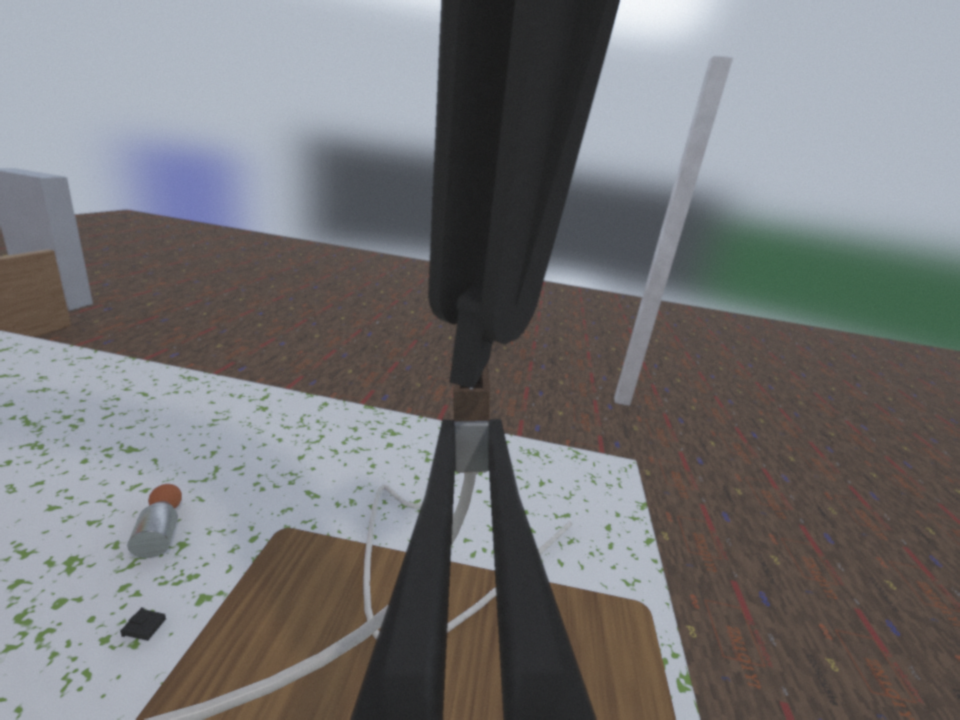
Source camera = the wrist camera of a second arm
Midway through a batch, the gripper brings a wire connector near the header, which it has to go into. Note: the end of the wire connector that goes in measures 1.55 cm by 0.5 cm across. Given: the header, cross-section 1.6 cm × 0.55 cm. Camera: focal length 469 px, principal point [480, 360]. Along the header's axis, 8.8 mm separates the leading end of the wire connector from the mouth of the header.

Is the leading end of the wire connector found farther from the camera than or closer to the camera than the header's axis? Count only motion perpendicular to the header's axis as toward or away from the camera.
closer
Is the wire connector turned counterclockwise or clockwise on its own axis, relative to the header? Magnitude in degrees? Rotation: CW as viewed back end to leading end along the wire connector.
14 degrees clockwise
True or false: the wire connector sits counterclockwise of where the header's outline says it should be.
False.
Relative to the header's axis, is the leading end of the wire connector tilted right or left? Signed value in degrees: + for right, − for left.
-8
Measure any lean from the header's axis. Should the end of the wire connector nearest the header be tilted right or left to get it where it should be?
right
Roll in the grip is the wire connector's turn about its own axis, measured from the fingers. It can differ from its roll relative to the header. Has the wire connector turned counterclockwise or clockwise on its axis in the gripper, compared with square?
counterclockwise
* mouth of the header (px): [471, 373]
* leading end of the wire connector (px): [470, 371]
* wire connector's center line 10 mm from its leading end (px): [477, 326]
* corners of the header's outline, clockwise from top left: [460, 360], [481, 360], [483, 388], [459, 388]
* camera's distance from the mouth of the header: 11.7 cm
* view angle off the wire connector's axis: 65 degrees
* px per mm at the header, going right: 4.0
